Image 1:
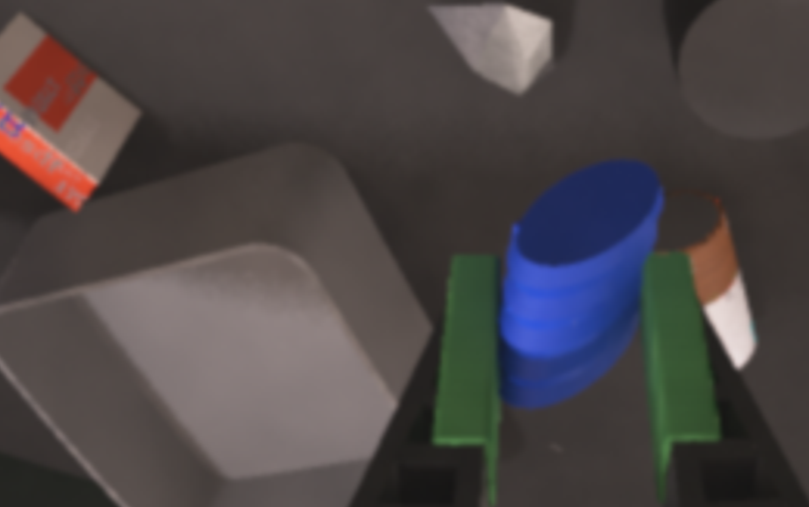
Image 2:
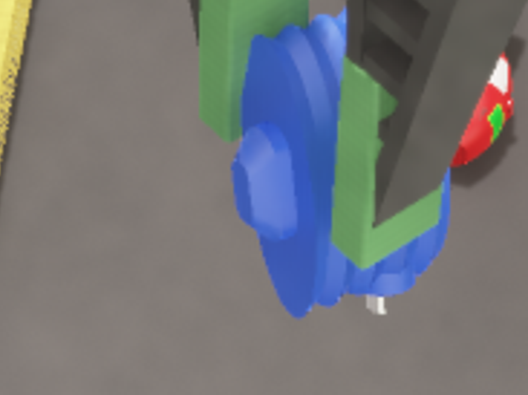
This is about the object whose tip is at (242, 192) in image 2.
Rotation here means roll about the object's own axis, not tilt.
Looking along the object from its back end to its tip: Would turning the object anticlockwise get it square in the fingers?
yes

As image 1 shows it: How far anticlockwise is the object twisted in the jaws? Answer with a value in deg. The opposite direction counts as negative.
-26

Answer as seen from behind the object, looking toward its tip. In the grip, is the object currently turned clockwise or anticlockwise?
clockwise
